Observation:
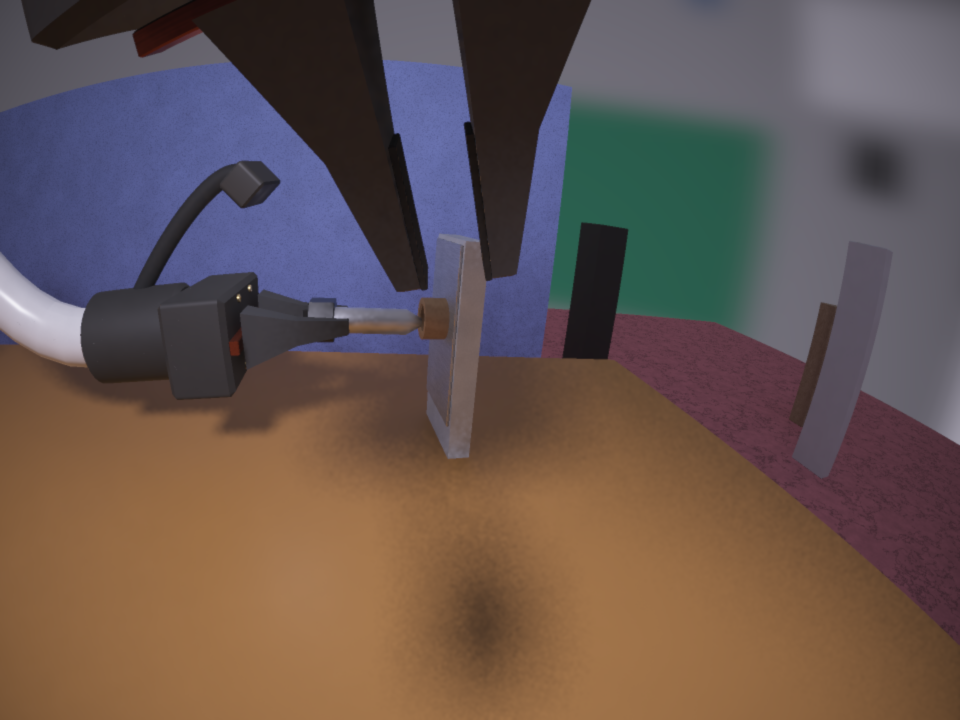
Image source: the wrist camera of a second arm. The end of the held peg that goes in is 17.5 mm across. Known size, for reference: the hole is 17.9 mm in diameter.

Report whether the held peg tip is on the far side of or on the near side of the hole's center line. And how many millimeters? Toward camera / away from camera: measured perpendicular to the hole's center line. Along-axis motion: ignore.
Hard to tell from this view: somewhere between 7 mm to the near side and 8 mm to the far side. I'd look again from closer, or from another side.
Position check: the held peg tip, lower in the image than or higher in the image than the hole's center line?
lower
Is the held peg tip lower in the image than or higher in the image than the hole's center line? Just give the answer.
lower
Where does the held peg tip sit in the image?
[421, 322]
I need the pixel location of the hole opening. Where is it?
[421, 318]
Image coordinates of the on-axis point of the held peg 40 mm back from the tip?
[362, 320]
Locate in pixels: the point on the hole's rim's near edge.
[424, 318]
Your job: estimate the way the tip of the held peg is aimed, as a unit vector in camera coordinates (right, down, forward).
[0.97, 0.02, 0.24]
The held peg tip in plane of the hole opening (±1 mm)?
yes
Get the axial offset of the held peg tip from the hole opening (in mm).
0 mm
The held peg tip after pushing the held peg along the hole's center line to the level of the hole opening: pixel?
[422, 322]
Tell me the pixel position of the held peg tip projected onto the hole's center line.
[420, 318]
